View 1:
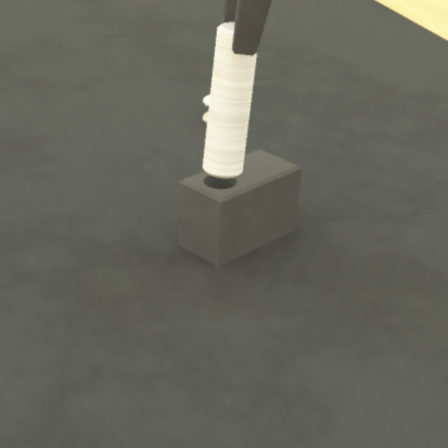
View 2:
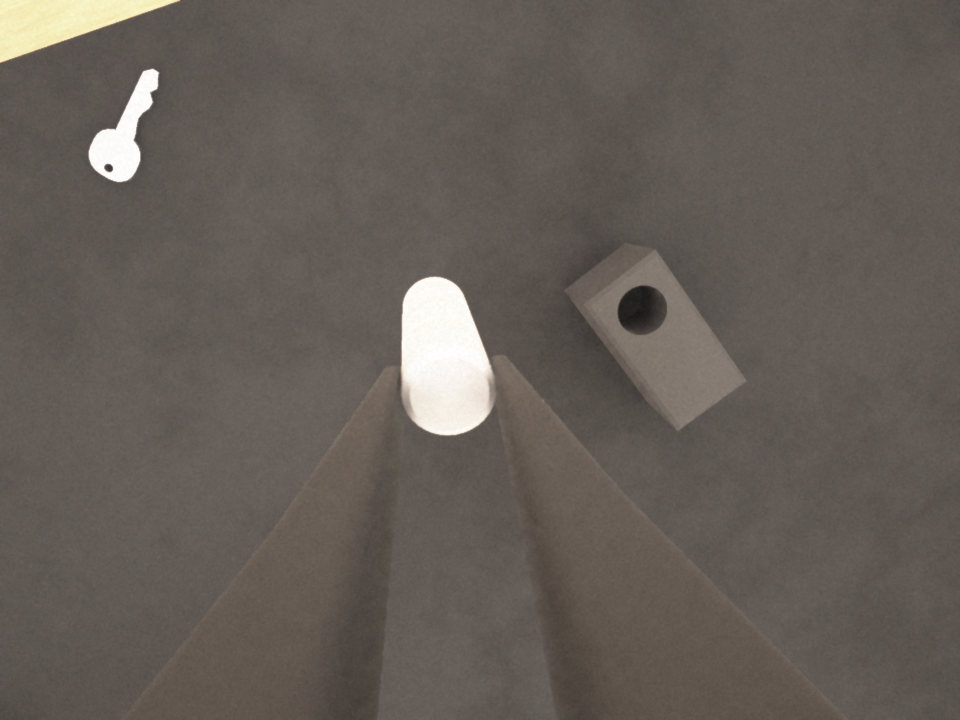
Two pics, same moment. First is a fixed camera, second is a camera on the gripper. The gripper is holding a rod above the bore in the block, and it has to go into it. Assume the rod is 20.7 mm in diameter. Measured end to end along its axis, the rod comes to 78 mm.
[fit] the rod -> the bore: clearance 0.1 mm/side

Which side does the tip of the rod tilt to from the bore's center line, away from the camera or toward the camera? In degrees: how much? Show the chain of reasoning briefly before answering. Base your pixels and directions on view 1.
Tip at [222, 171]
50 mm back along its center line: [232, 80]
If it were straight, that would be at [225, 82]
The difference has a component of 2.5 px away from the camera
At about 0.73 px/mm, that's 2.5 / 0.73 = 3.4 mm
Its back end leans asin(3.4 / 50) = 4° that way, so its tip points toward the camera
=> 4° toward
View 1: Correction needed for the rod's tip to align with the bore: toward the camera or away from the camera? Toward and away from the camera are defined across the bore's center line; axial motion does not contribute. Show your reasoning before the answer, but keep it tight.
View 1: tip at [222, 171], bore at [220, 181]
View 2: tip at [434, 307], bore at [642, 310]
Let g be the gap along the axis, d the offset away from view 1's camera, and s the offset to the right in view 1
s ≈ 1.0 mm
In view 1 it looks 5.0 mm out along the axis: 0.9 g + 0.45 d = 5.0
In view 2 it looks -58.8 mm out along the axis: 0.34 g + 0.88 d + 0.33 s = -58.8
Solving: g = 48.5 mm, d = -85.9 mm
=> away
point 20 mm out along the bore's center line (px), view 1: [221, 151]
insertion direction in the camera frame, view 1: [-0.07, 0.88, 0.47]
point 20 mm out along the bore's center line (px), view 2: [658, 319]
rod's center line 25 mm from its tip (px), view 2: [438, 327]
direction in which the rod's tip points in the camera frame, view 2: [-0.11, -0.32, 0.94]
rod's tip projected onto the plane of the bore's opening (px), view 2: [436, 288]
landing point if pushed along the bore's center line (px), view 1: [219, 251]
